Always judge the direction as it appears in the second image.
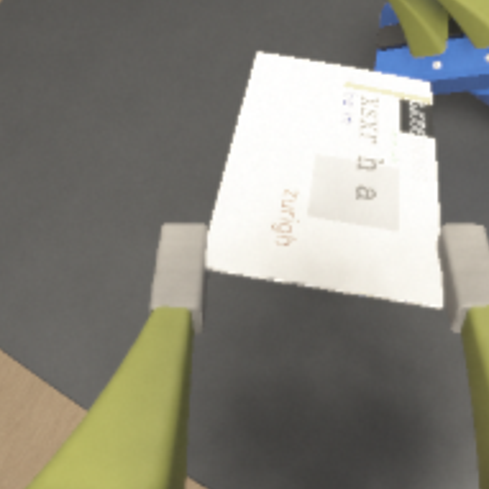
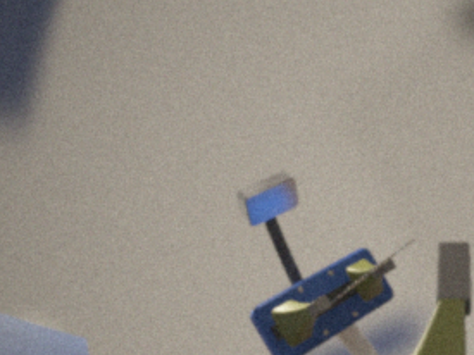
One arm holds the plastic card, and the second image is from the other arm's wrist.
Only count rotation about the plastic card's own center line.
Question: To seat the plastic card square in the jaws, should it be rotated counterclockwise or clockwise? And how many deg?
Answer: clockwise, 5.9°
